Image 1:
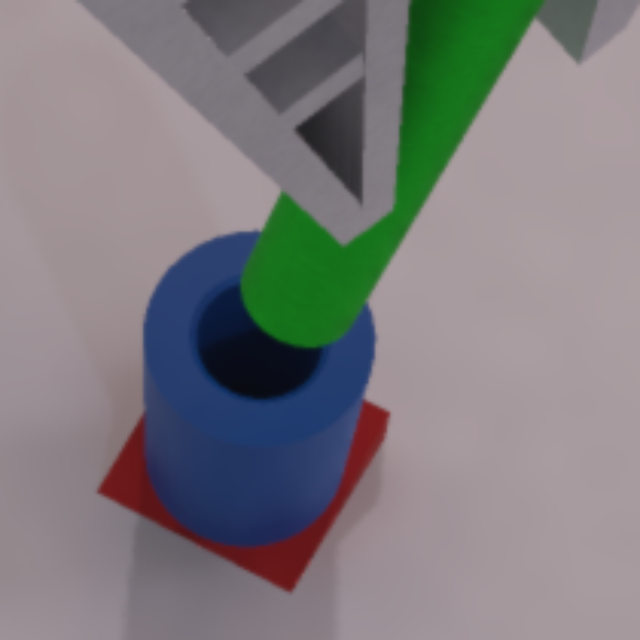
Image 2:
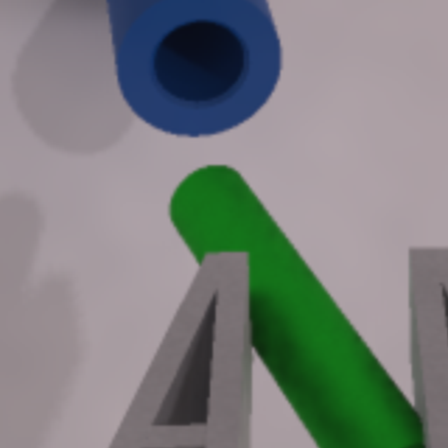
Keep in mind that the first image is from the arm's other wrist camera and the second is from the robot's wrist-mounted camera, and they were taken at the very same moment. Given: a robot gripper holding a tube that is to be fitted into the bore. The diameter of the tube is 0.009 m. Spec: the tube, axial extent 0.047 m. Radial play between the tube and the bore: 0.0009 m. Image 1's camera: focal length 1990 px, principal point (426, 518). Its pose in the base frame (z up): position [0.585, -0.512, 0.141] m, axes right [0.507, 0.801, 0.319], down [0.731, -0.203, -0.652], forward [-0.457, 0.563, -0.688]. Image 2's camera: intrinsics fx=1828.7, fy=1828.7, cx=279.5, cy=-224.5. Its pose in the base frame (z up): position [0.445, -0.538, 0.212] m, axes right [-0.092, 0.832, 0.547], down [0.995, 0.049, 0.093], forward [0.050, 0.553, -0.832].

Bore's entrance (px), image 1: (260, 336)
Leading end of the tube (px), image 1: (299, 293)
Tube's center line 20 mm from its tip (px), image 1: (384, 135)
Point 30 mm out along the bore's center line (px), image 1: (281, 173)
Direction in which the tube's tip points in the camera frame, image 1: [-0.33, 0.42, 0.84]
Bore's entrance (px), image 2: (199, 64)
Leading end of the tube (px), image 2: (208, 201)
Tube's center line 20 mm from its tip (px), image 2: (282, 307)
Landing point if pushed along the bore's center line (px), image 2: (188, 103)
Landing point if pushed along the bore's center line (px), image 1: (283, 393)

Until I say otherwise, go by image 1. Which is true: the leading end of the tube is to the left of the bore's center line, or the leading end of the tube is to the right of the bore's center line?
Right

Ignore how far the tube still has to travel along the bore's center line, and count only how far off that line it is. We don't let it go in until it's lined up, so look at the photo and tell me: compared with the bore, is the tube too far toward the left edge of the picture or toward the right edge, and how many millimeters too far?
Toward the right edge, 2.6 mm

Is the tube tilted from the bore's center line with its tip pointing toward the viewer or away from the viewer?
Toward

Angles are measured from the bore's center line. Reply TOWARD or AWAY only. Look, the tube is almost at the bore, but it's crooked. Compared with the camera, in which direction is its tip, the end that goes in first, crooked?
TOWARD

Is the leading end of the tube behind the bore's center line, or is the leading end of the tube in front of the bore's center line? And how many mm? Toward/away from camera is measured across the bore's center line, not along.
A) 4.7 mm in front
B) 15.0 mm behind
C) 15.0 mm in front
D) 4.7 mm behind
A

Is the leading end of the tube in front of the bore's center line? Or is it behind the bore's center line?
In front

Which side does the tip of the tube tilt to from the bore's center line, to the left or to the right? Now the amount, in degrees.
11 degrees left

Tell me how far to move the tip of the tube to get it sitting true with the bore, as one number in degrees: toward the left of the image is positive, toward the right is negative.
-11°

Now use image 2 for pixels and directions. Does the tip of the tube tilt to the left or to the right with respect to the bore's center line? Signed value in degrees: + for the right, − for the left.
-15
